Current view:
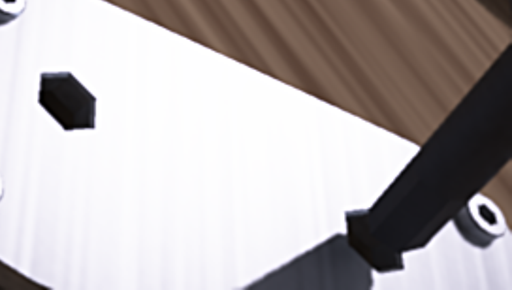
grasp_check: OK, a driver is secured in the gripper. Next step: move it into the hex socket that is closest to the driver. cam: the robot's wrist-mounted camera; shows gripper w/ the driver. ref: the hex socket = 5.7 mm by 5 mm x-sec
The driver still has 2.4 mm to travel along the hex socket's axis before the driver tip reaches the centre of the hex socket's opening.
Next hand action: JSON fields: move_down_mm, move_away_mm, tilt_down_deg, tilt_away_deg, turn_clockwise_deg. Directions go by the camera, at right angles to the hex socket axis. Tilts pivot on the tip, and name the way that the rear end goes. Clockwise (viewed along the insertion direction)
{"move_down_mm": 0.0, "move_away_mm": 0.0, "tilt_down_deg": 11, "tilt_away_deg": 15, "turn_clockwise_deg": 0}
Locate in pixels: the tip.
[394, 229]
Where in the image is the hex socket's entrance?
[374, 240]
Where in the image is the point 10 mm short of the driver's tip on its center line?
[446, 172]
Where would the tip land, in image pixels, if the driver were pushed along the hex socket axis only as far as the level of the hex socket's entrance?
[374, 240]
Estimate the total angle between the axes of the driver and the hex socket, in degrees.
19 degrees
